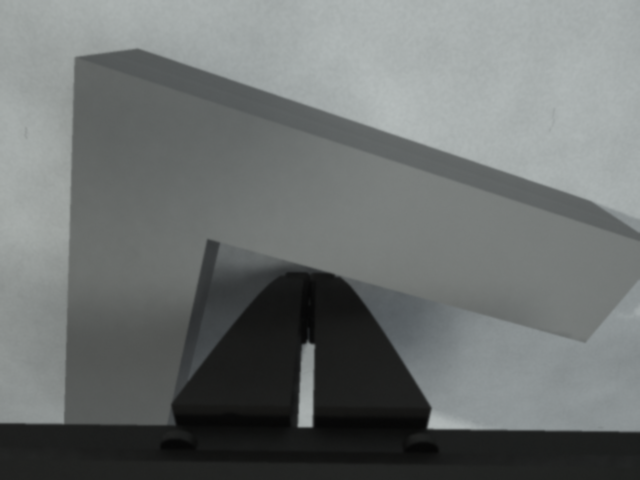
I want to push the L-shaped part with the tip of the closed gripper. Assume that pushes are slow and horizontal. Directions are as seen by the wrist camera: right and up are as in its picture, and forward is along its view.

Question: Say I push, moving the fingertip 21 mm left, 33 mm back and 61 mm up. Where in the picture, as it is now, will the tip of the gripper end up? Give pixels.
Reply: [205, 10]

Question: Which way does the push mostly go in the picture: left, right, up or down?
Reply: up

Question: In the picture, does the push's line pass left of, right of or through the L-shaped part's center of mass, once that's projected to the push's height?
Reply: Right of it

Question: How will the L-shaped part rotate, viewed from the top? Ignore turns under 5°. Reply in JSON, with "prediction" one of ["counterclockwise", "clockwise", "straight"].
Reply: {"prediction": "counterclockwise"}

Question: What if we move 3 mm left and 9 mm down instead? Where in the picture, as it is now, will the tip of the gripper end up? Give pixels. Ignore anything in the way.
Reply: [298, 313]
